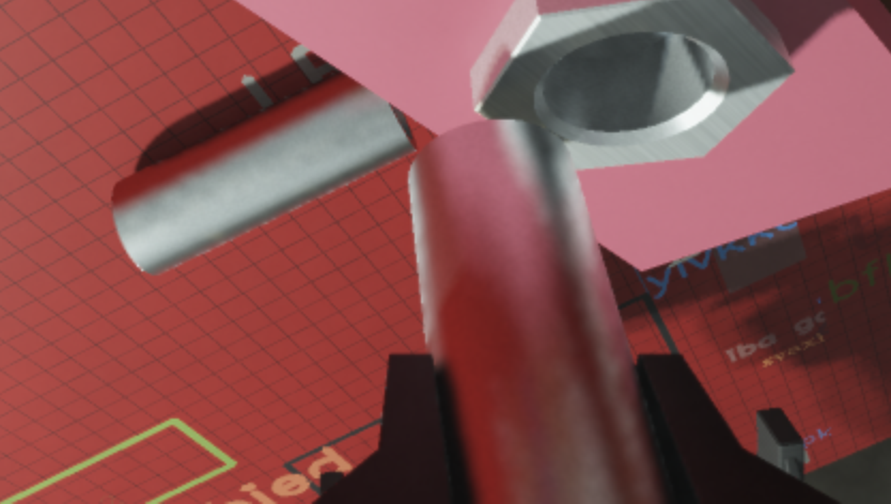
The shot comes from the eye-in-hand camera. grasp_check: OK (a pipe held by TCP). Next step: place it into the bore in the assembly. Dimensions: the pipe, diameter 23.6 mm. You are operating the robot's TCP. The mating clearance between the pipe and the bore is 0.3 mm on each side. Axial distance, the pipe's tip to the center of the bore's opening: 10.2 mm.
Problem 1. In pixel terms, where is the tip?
[490, 176]

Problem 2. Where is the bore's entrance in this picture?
[629, 93]

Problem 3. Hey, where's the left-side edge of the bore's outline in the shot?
[545, 105]

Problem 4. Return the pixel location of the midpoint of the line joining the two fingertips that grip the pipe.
[529, 390]

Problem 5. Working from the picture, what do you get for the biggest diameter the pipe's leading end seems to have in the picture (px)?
165 px

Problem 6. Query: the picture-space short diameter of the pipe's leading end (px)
106 px

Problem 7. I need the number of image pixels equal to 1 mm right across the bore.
7.2

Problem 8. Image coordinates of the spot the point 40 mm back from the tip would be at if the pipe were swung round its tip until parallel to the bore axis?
[524, 483]

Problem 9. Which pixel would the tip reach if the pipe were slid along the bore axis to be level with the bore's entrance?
[483, 118]

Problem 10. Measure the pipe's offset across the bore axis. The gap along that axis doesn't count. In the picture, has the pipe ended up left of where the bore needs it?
Yes

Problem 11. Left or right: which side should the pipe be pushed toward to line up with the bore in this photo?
right

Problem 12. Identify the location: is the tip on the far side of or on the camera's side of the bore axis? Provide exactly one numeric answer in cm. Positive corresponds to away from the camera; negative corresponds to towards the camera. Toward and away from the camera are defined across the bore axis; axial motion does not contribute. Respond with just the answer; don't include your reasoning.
0.1

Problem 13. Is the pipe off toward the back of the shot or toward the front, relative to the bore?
Toward the back

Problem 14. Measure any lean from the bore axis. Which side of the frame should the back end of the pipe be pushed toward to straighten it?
Left

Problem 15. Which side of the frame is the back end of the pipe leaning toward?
Right

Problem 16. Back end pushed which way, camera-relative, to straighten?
Away from the camera.

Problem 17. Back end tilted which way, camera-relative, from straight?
Toward the camera.
